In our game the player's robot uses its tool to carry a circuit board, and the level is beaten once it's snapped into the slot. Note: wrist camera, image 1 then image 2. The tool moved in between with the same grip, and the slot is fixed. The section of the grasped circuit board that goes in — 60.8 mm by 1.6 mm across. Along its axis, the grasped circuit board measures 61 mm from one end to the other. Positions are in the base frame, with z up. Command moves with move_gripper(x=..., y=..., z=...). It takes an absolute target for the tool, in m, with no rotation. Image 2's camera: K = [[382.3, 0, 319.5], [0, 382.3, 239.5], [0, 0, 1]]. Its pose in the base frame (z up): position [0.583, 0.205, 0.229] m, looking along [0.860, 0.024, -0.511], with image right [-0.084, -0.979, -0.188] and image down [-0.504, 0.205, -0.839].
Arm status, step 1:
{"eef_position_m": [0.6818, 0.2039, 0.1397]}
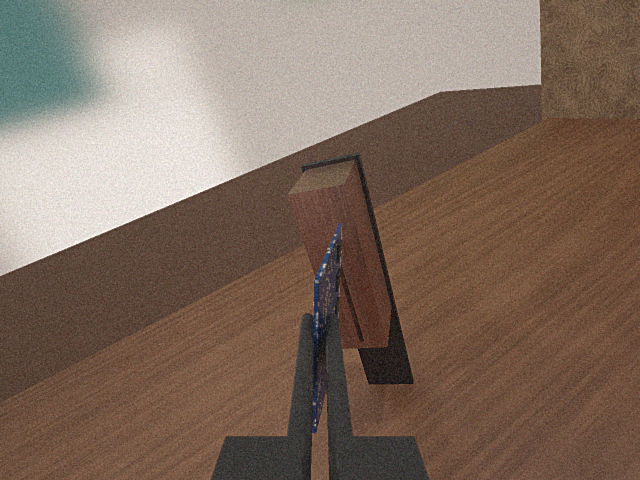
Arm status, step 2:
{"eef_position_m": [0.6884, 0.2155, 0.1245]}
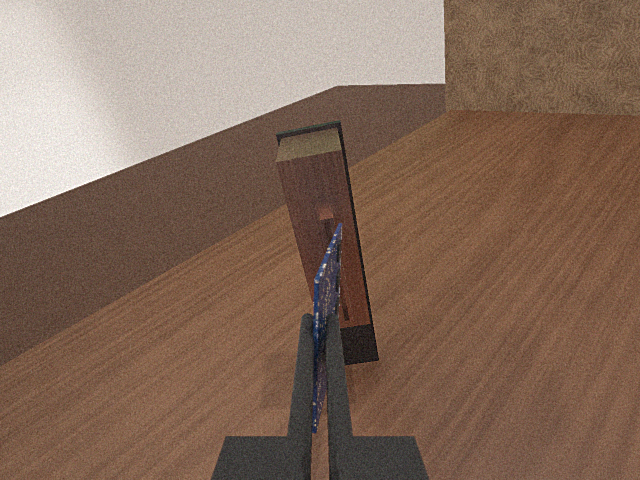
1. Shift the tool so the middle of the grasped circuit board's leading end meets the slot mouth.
move_gripper(x=0.6965, y=0.2150, z=0.1232)
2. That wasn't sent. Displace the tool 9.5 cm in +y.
move_gripper(x=0.6884, y=0.3105, z=0.1245)
